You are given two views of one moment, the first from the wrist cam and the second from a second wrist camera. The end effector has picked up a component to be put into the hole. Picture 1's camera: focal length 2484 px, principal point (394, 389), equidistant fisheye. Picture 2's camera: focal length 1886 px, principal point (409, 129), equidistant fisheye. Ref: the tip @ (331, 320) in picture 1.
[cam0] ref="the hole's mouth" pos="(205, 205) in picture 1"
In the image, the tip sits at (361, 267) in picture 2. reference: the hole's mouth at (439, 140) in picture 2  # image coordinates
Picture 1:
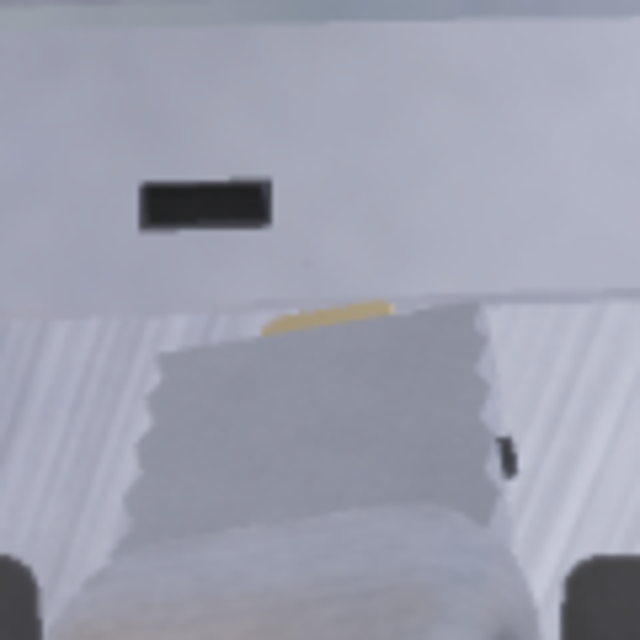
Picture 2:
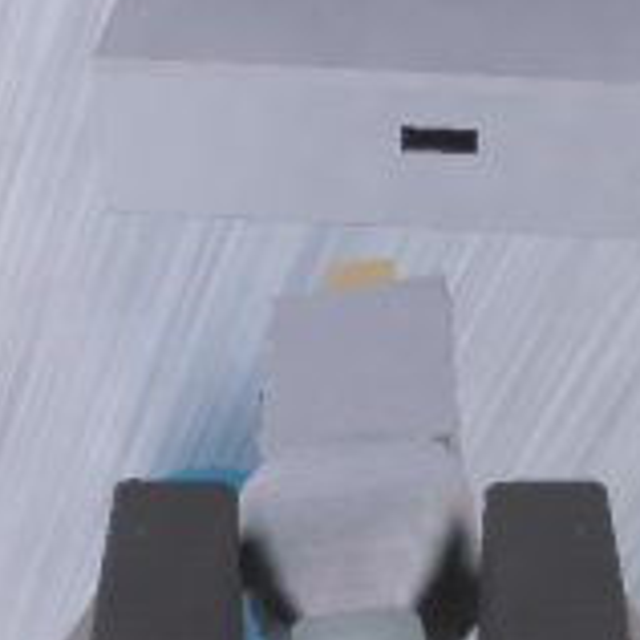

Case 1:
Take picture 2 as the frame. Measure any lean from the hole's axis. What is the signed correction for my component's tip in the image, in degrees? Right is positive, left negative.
5°
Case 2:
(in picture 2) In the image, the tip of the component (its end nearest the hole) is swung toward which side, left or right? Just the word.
left
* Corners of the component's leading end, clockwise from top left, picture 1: (279, 316), (379, 299), (384, 323), (284, 340)
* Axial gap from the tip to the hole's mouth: 26.0 mm
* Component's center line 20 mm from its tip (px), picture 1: (322, 469)
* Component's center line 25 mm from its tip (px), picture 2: (361, 408)
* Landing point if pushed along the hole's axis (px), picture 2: (382, 138)
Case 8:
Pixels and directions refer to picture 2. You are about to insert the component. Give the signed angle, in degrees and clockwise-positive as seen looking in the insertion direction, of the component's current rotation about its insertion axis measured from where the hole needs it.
-10°
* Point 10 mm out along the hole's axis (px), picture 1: (209, 247)
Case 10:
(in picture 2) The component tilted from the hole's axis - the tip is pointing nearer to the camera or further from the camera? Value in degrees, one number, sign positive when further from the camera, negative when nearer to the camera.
4
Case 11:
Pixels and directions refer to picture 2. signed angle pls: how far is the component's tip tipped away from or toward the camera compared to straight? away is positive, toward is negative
+4°
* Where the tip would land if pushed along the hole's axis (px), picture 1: (305, 201)
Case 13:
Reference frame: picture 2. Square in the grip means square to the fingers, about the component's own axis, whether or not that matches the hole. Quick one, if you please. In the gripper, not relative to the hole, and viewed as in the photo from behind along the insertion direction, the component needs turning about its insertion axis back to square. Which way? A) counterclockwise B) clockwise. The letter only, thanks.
B
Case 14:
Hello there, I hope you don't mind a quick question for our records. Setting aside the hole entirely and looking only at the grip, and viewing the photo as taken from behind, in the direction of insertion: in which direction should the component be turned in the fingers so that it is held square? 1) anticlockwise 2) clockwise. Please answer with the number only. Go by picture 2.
2
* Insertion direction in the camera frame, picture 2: [0.07, -0.52, 0.85]
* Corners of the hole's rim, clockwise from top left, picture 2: (405, 129), (475, 132), (474, 151), (404, 148)
